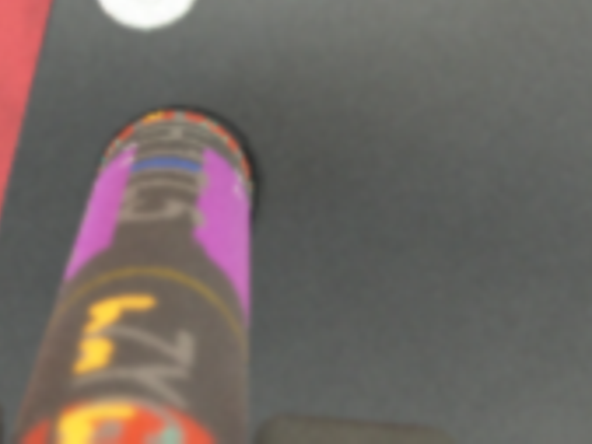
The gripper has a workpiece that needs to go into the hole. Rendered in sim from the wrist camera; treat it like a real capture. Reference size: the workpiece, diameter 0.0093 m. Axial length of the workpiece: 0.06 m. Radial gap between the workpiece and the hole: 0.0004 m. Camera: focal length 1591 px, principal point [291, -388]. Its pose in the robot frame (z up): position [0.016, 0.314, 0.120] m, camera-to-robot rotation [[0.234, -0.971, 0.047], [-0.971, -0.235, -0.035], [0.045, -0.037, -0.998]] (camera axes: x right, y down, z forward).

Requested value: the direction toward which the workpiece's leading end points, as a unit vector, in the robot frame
[-0.01, -0.03, -1.00]
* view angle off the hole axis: 18.0 degrees
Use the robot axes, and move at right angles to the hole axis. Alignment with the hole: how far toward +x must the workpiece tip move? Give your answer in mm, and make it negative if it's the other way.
-0.6
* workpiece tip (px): [173, 189]
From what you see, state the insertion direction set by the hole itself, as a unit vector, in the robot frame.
[0.00, 0.00, -1.00]
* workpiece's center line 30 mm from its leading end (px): [137, 405]
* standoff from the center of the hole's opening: 1.2 mm
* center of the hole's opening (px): [178, 193]
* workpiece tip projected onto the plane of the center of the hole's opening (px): [174, 183]
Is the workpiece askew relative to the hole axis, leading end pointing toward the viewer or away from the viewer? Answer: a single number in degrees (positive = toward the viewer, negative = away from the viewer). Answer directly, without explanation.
-0.9
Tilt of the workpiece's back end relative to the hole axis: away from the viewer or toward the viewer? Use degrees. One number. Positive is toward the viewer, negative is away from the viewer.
0.9
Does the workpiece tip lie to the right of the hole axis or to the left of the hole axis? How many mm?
left, 0.3 mm
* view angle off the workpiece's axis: 17.0 degrees
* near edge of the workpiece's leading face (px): [180, 112]
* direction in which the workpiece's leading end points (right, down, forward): [-0.02, 0.06, 1.00]
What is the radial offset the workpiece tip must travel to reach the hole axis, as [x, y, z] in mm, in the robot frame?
[-0.6, -0.4, 0.0]
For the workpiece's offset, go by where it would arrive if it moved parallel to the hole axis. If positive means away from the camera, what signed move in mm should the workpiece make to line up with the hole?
+0.6 mm
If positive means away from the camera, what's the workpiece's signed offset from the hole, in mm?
-0.6 mm
